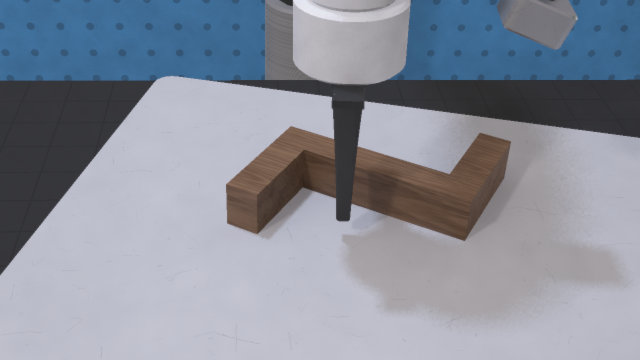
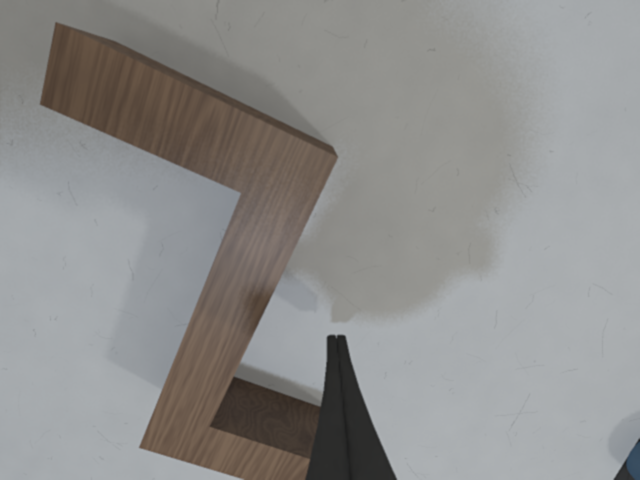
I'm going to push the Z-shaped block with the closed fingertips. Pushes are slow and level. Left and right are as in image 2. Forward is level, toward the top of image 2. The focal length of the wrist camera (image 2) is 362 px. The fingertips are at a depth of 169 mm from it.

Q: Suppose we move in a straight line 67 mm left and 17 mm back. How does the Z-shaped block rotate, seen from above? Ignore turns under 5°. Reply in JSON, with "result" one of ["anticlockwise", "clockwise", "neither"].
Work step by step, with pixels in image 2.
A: The push goes from (336, 341) to (195, 372).
In image 2, it goes mostly left.
The center of mass is at (232, 302).
The push's line passes below the center of mass.
Pushing left, below the center of mass, turns it clockwise.
Answer: {"result": "clockwise"}
